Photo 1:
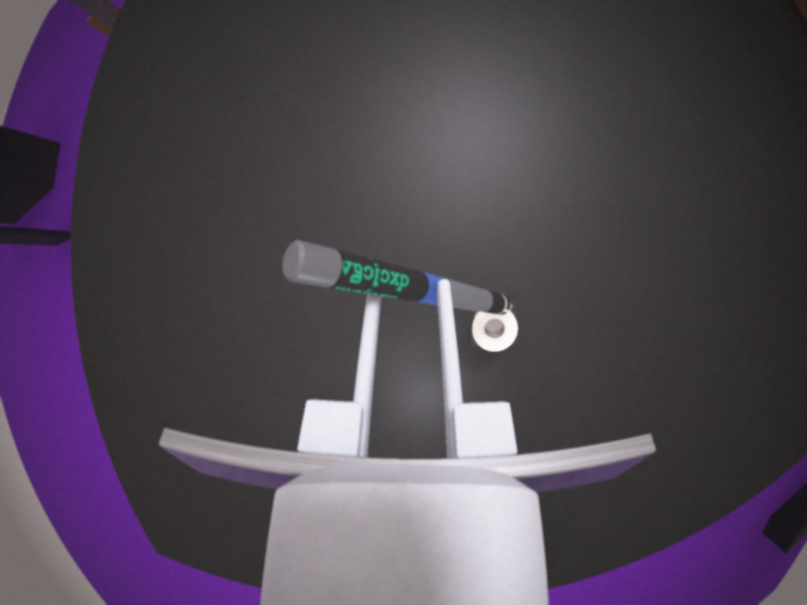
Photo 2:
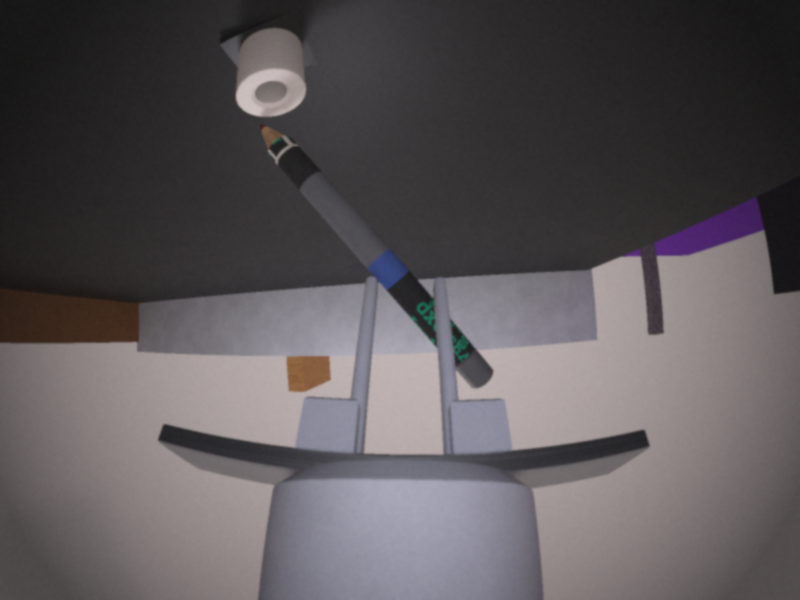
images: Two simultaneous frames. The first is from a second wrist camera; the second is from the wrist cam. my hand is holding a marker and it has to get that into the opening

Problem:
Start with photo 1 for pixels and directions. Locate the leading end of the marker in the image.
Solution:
[512, 307]
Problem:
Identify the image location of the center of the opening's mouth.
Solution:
[494, 328]
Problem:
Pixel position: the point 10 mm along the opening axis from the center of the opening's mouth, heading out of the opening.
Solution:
[495, 331]
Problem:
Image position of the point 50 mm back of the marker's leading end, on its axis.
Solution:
[471, 298]
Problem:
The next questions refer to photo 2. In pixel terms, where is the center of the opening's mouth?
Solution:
[271, 94]
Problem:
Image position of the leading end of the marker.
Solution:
[260, 124]
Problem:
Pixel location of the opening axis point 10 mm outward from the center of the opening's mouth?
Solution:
[271, 111]
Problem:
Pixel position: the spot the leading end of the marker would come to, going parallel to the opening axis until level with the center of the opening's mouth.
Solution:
[260, 121]
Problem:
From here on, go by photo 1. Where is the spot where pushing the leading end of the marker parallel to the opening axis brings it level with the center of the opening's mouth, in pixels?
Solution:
[511, 307]
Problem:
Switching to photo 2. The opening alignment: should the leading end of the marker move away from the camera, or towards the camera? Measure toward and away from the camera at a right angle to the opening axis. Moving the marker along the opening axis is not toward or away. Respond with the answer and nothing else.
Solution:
towards
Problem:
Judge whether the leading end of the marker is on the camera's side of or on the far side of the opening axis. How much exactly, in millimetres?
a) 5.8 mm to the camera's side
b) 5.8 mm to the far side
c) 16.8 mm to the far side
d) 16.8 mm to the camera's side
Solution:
c
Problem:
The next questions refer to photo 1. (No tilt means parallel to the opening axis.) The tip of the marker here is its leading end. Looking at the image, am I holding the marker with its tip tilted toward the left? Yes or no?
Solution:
No
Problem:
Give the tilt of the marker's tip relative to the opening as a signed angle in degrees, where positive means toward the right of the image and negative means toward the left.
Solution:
+28°
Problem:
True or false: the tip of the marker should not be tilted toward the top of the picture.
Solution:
False
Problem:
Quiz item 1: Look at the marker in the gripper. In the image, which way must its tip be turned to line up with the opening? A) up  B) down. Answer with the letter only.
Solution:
A
